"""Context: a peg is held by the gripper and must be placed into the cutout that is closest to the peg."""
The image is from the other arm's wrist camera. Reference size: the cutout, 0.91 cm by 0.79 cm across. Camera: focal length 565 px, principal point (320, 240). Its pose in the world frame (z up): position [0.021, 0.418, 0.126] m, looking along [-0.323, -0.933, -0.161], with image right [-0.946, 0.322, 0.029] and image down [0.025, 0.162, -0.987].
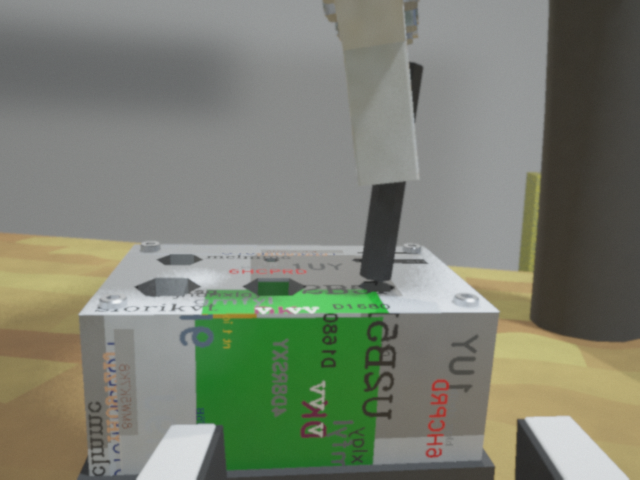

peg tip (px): (375, 278)
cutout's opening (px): (376, 286)
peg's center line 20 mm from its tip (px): (387, 196)
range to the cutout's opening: 13.8 cm
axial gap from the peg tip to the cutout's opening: 2 mm
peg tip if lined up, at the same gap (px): (376, 278)
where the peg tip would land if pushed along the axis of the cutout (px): (374, 285)
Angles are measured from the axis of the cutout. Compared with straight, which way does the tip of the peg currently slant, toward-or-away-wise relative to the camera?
Toward the camera
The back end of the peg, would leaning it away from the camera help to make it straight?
No
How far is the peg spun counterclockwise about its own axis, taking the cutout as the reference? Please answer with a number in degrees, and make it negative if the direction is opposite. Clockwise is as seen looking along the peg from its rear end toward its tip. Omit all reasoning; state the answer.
-16
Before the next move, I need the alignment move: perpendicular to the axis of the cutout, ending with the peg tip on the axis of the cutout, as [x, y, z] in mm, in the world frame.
[-0.3, 0.5, 0.0]
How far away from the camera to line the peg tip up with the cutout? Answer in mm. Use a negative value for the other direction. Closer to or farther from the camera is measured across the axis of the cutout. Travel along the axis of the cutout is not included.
0
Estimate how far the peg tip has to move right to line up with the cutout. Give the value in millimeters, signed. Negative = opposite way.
0
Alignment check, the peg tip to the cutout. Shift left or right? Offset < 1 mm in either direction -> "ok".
ok
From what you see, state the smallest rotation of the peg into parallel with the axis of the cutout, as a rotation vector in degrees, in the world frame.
[-3, 6, 0]
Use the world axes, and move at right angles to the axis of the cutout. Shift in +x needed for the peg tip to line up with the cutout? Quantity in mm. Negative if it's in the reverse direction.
0
